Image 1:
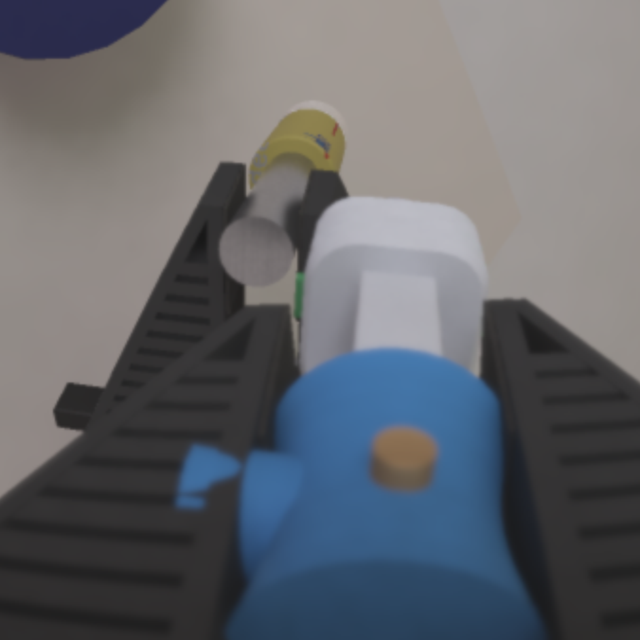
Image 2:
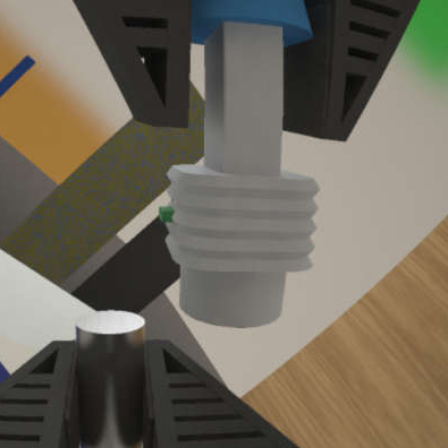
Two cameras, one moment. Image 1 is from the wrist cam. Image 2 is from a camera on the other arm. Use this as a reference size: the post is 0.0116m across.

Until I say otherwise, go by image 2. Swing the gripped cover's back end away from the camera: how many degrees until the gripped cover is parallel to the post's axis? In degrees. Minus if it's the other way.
4
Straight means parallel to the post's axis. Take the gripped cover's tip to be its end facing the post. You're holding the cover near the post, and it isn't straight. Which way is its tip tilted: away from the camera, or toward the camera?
away
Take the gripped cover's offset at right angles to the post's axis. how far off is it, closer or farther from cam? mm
farther, 4.9 mm
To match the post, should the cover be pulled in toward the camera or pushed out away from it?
Pulled in
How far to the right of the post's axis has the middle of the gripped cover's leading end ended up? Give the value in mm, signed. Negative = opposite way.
20.5
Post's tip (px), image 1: [255, 252]
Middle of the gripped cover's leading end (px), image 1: [392, 254]
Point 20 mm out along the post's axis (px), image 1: [230, 305]
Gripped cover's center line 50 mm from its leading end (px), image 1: [389, 475]
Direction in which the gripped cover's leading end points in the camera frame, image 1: [0.02, -0.38, 0.92]
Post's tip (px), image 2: [109, 321]
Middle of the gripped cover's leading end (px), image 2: [230, 307]
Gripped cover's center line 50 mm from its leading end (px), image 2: [239, 11]
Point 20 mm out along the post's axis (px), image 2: [108, 200]
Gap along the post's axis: 1.5 mm
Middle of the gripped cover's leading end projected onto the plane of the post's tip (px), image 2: [229, 316]
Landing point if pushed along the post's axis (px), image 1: [392, 250]
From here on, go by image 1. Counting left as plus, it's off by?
-20.3 mm
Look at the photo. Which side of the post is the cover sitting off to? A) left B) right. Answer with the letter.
B
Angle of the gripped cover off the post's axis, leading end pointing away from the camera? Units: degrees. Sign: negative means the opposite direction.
-4
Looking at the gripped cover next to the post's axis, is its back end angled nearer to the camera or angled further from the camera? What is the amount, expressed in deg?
Further, 4 degrees
